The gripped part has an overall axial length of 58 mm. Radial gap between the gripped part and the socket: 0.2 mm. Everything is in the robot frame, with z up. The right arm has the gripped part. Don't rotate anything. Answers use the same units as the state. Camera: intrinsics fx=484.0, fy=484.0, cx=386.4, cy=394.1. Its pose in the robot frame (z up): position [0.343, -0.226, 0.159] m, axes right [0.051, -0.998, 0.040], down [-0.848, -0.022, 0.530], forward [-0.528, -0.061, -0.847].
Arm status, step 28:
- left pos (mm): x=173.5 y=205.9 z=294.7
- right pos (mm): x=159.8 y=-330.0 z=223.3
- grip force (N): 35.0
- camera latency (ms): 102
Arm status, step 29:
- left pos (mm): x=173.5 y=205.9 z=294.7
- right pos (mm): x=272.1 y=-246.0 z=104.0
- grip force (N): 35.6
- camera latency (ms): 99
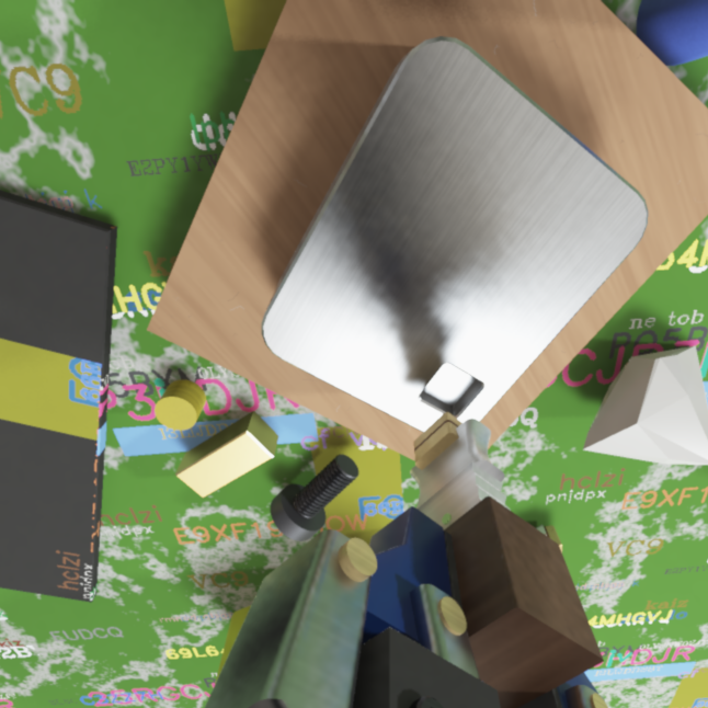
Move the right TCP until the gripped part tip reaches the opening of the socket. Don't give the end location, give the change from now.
x=4.9 y=-2.7 z=-14.2

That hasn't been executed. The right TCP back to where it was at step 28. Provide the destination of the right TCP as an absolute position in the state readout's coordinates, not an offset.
x=159.8 y=-330.0 z=223.3
